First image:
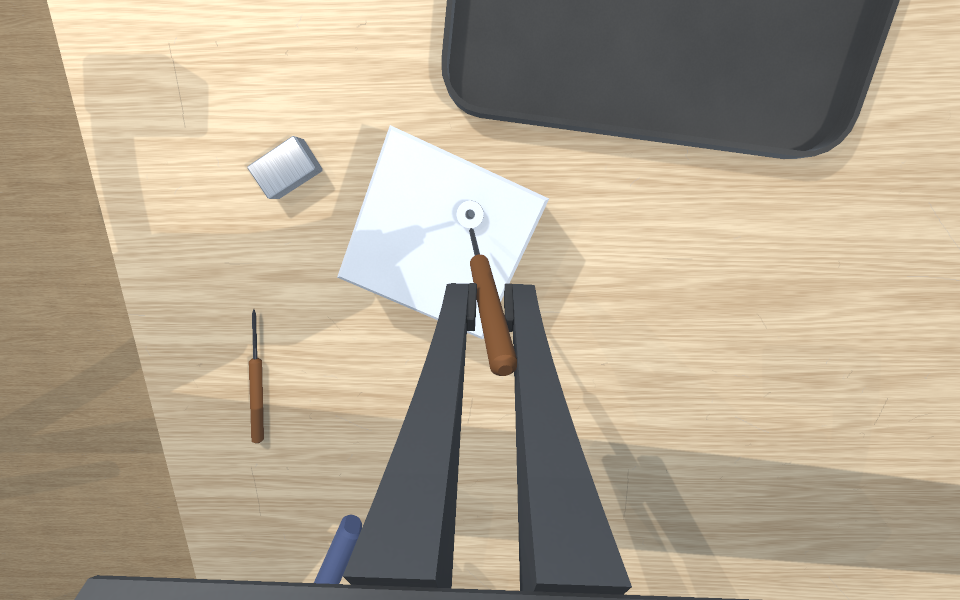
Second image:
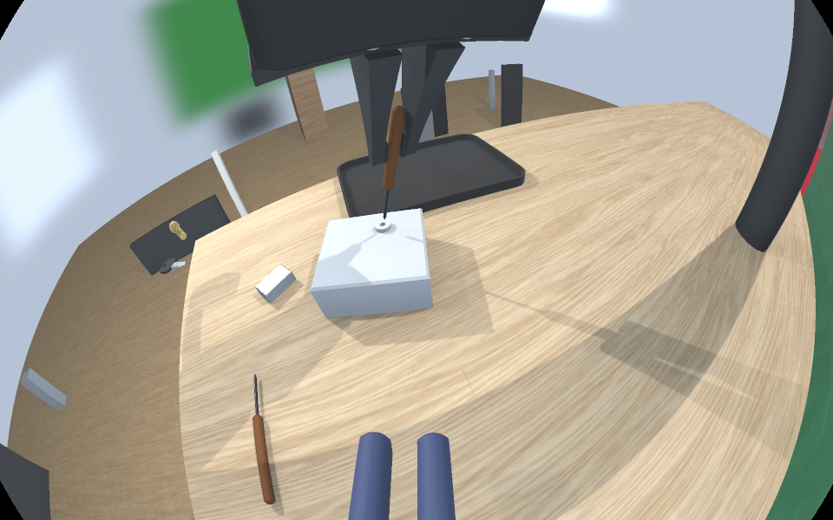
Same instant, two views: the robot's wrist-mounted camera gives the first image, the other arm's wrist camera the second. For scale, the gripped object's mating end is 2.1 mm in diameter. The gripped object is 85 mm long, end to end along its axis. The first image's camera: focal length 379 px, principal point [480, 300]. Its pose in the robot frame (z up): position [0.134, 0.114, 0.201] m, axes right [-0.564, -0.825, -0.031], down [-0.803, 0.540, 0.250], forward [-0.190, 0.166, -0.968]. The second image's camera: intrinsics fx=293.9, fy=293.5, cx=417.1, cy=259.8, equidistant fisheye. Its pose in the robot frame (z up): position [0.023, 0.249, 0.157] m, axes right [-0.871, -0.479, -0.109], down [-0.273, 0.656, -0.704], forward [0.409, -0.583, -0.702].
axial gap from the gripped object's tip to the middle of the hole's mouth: 7.0 mm
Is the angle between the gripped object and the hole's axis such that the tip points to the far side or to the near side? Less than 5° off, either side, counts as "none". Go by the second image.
far side
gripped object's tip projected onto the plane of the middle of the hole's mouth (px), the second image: [386, 227]
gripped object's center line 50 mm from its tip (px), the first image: [486, 291]
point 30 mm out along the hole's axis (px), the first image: [465, 217]
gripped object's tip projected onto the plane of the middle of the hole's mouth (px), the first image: [471, 227]
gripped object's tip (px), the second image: [384, 219]
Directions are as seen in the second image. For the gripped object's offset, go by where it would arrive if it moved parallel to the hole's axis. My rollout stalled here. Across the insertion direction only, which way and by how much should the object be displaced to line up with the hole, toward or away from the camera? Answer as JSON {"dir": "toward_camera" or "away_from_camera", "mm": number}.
{"dir": "away_from_camera", "mm": 4.9}
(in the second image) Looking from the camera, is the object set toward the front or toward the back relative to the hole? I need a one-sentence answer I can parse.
It is set toward the front.
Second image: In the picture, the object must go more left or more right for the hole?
More left
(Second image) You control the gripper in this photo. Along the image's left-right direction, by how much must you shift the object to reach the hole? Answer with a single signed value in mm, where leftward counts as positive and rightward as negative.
+2.0 mm
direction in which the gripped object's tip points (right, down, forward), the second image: [-0.16, 0.53, 0.83]
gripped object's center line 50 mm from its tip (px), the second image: [391, 161]
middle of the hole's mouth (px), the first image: [470, 214]
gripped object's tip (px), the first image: [470, 228]
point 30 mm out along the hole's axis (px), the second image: [374, 187]
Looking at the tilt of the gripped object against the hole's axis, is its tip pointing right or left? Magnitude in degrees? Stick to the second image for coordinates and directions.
left, 12°
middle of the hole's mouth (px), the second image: [382, 224]
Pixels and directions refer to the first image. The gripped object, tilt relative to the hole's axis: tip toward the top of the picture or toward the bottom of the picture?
up
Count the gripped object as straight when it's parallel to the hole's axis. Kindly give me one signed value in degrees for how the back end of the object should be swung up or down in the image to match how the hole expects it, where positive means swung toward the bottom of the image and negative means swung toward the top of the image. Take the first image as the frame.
-18°
